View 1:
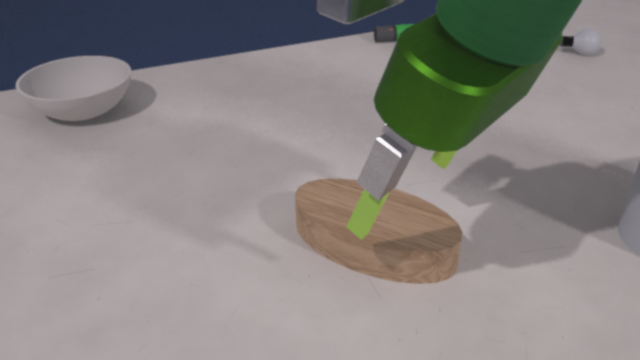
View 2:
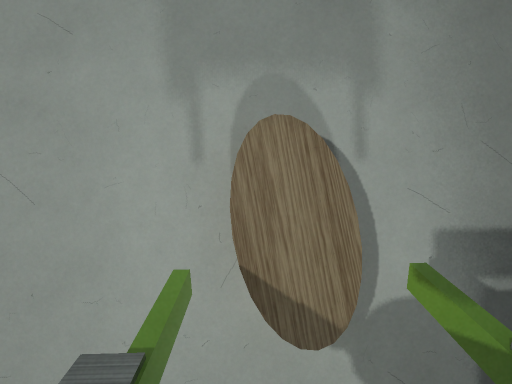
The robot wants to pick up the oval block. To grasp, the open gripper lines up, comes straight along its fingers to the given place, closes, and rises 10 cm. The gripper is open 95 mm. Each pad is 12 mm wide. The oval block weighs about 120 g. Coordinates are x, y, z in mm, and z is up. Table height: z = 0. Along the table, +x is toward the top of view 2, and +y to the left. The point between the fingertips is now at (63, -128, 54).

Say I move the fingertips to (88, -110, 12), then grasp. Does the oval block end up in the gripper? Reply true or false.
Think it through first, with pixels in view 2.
Open fingertips: (179, 221) and (336, 217)
Their height above the table: 12 mm
Way in: a finger hits the oval block at (349, 235).
Answer: false

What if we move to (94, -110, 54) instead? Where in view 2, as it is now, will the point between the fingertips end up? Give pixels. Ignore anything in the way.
(258, 205)

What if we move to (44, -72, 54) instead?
(171, 320)
